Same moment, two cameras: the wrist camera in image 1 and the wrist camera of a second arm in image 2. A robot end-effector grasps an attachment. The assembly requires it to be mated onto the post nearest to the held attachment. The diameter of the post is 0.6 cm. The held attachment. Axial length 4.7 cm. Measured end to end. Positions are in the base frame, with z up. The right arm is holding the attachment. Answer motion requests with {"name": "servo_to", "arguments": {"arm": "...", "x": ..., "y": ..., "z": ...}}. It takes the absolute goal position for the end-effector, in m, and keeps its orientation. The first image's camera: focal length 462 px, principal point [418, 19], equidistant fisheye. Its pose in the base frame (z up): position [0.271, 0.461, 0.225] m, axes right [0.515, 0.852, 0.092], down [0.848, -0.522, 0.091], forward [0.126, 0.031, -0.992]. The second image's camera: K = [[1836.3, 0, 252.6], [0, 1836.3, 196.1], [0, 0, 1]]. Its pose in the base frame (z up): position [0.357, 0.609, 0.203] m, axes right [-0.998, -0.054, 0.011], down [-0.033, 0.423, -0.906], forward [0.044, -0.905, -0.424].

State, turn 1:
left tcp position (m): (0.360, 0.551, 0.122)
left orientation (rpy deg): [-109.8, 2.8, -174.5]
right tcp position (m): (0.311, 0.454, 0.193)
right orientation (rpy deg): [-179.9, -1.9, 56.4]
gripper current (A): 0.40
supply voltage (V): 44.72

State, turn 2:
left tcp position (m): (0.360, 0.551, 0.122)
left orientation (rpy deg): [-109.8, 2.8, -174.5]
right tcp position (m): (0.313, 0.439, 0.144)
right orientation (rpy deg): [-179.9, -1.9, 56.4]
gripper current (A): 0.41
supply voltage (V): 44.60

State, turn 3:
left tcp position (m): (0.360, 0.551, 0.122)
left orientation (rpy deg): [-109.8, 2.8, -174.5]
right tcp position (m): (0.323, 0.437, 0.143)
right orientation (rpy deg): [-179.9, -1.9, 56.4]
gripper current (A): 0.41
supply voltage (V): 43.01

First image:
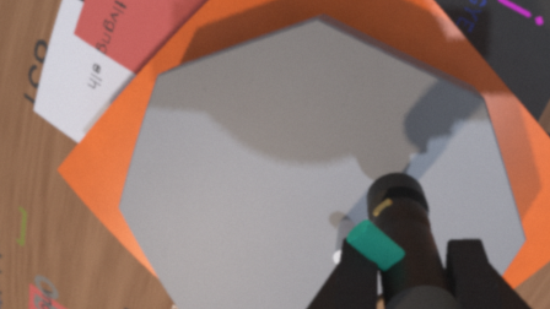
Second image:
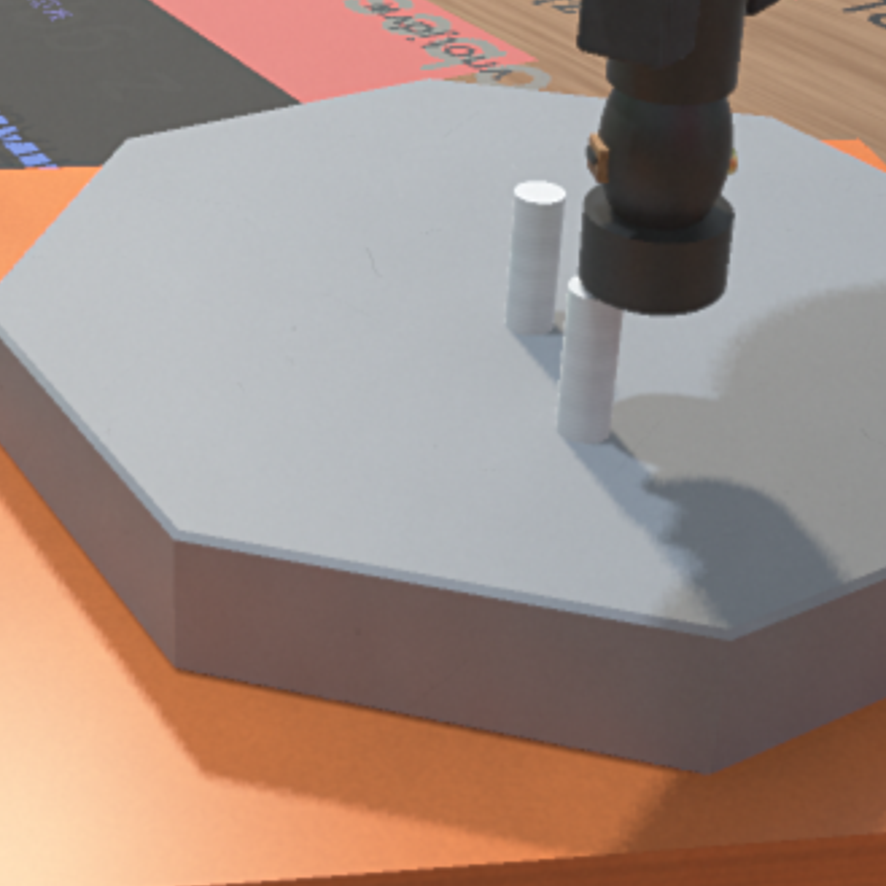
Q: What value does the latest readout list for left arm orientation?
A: [-109.8, 2.8, -174.5]
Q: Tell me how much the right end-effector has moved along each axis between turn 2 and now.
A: (0.010, -0.002, -0.001)
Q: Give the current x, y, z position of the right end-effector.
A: (0.323, 0.437, 0.143)
